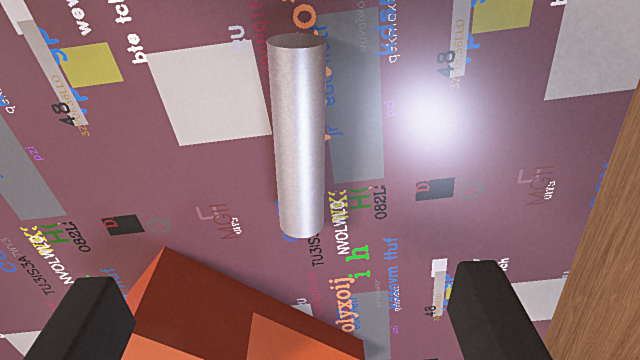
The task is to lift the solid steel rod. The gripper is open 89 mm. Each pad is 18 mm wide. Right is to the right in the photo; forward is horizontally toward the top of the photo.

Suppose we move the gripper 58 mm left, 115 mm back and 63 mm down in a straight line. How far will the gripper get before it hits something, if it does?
About 94 mm
